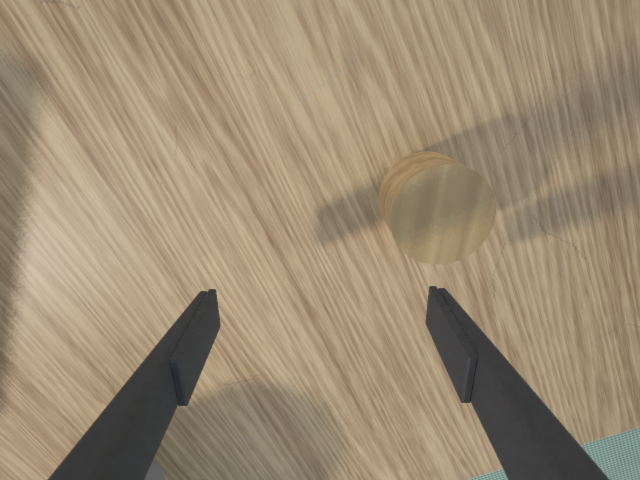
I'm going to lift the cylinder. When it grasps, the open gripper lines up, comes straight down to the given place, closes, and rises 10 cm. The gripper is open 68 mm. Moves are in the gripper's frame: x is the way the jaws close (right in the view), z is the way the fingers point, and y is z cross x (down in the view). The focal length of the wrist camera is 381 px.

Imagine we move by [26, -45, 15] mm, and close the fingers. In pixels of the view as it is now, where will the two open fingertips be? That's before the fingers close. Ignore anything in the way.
[296, 159] and [509, 155]

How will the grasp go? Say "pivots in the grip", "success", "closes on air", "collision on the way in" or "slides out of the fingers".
slides out of the fingers

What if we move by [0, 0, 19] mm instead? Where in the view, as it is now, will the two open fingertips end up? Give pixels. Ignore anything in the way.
[231, 280] and [413, 278]

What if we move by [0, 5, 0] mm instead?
[220, 321] and [425, 319]

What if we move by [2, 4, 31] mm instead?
[243, 276] and [411, 274]

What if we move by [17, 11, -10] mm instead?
[269, 353] and [487, 350]

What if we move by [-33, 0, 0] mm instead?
[118, 308] and [326, 306]
